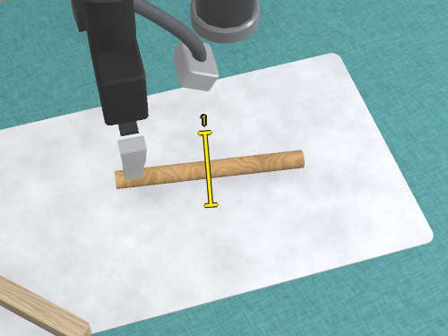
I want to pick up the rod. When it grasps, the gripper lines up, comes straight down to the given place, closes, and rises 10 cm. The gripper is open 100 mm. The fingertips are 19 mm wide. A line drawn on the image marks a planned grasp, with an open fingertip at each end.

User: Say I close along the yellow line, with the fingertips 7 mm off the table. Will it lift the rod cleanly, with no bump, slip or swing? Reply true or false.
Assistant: true
